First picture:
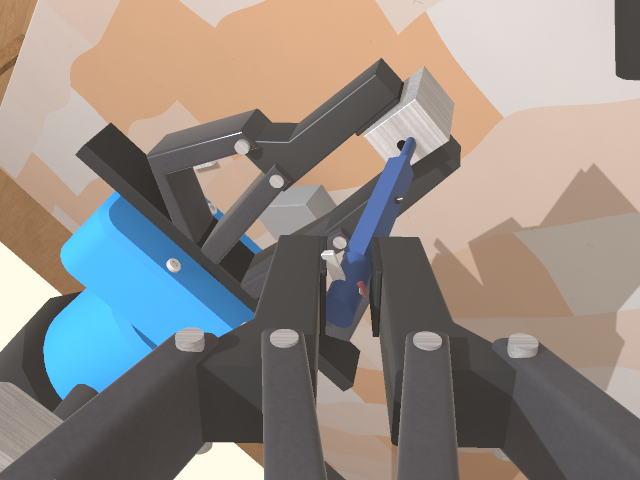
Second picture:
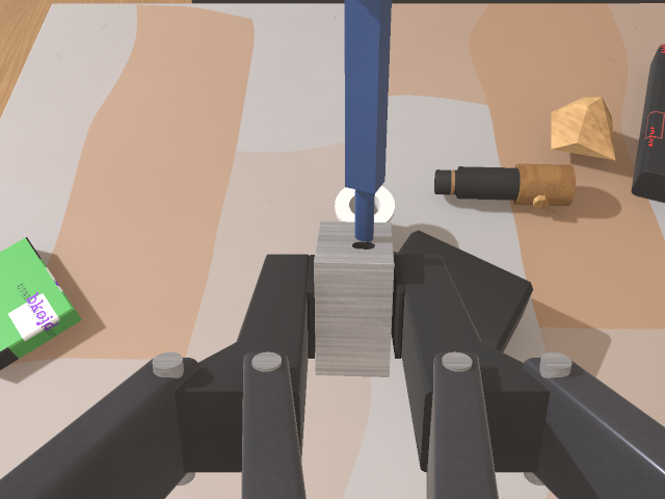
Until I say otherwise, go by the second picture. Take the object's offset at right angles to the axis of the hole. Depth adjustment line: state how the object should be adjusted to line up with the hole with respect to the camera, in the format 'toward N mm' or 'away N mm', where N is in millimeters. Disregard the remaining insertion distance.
toward 2.8 mm
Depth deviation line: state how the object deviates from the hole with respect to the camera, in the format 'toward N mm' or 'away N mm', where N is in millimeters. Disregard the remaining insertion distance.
away 2.8 mm
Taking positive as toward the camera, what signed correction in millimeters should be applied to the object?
+2.8 mm
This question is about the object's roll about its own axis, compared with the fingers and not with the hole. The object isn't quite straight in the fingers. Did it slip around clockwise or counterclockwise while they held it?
It slipped around counterclockwise, 22 degrees.
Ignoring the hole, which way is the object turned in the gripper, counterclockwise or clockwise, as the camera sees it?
It's turned counterclockwise in the gripper.
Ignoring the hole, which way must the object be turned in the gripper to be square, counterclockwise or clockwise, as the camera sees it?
It must be turned clockwise in the gripper.
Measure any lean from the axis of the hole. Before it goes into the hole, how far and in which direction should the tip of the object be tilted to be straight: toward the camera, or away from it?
8° toward the camera
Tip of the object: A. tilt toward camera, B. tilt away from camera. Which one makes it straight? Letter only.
A
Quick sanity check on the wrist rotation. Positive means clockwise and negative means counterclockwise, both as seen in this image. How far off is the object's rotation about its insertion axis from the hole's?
22°
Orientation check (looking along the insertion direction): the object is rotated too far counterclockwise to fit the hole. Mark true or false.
False
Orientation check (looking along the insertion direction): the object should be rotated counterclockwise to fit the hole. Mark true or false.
True
